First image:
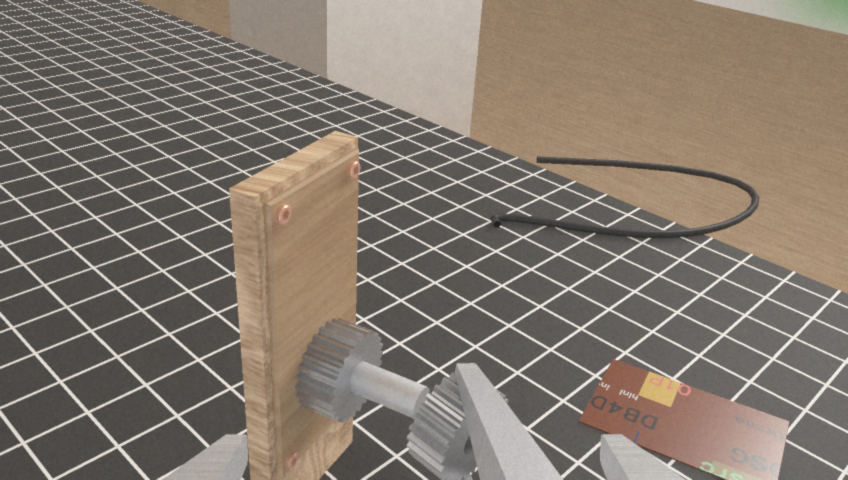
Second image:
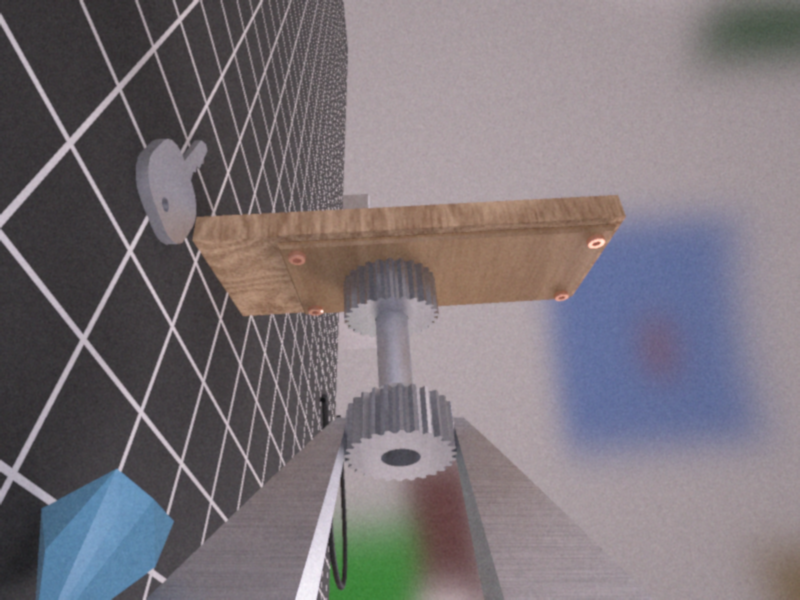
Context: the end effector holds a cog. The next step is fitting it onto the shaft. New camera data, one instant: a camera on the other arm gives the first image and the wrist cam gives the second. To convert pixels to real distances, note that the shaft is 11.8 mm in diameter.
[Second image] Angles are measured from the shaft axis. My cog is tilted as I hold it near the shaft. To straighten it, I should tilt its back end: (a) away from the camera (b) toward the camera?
a
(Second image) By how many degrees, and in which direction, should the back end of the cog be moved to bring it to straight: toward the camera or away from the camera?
16°, away from the camera
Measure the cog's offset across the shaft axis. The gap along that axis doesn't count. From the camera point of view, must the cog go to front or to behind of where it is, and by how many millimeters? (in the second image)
To behind, 1.5 mm
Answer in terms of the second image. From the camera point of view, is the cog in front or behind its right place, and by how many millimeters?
In front, 1.5 mm
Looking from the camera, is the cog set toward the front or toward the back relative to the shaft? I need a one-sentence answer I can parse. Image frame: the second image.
It is set toward the front.
